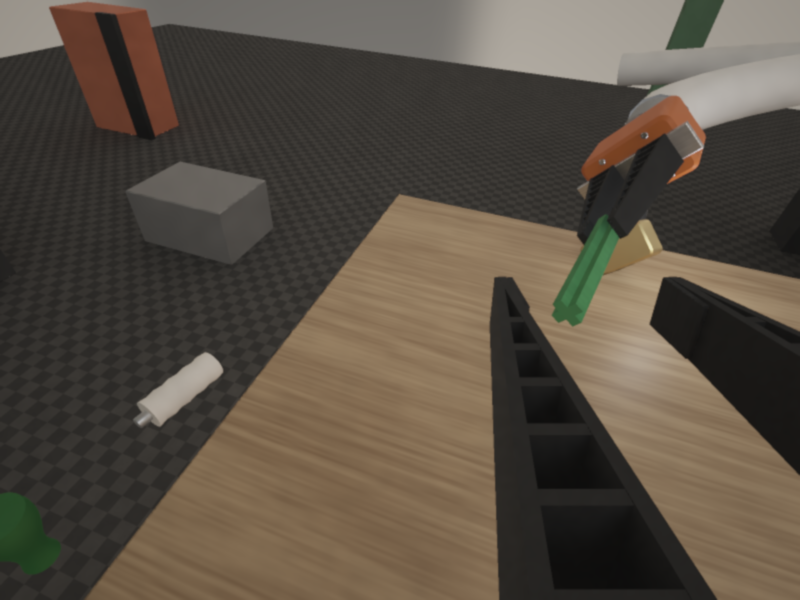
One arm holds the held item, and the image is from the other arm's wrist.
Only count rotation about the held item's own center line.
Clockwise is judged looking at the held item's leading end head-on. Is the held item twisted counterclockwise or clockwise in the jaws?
Counterclockwise

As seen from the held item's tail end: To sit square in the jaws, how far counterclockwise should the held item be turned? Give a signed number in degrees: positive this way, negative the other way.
5
